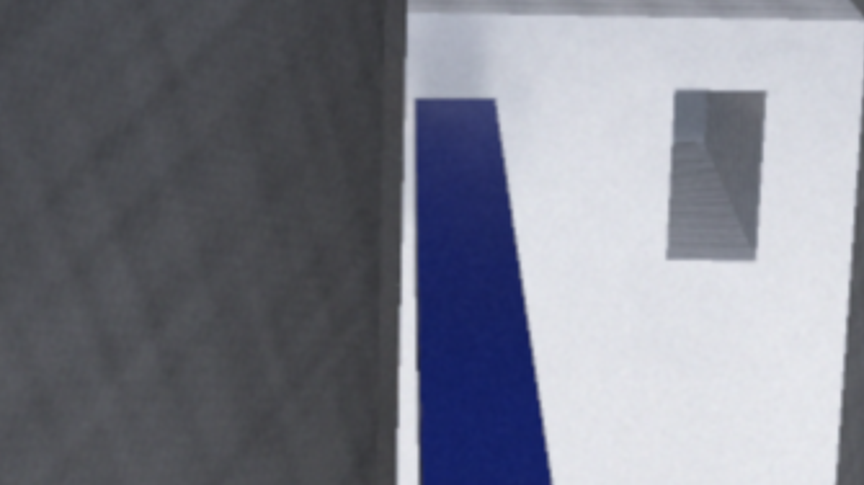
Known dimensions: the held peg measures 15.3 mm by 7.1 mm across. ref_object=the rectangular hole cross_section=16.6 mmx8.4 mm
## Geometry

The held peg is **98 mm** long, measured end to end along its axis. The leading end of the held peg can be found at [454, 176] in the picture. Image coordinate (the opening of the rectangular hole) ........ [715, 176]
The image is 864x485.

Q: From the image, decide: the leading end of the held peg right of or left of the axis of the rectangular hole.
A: Left
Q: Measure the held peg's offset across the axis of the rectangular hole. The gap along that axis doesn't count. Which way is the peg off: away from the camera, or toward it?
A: toward
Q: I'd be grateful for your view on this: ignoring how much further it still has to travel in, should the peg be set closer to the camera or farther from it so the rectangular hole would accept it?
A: farther
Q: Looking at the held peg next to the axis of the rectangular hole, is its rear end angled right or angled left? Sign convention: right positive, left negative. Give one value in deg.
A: 0.0
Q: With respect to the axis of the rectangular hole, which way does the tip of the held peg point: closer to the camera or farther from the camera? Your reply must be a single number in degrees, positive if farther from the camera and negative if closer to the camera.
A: 0.0
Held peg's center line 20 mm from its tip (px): [461, 278]
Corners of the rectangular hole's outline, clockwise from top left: [674, 88], [767, 90], [756, 262], [665, 260]
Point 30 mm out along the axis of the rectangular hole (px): [785, 335]
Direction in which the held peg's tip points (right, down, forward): [0.00, -0.19, 0.98]
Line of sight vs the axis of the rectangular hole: 24.7 degrees
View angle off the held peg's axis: 22.9 degrees
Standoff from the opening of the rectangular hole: 4.2 mm
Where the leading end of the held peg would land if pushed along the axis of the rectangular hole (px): [452, 158]
